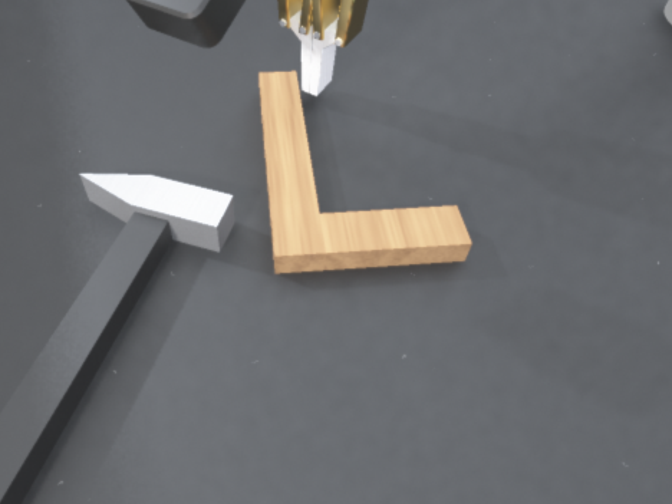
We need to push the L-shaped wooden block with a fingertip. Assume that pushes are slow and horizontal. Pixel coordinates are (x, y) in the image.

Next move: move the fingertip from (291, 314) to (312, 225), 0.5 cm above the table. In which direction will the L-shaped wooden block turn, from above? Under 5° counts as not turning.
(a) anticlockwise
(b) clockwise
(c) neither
c
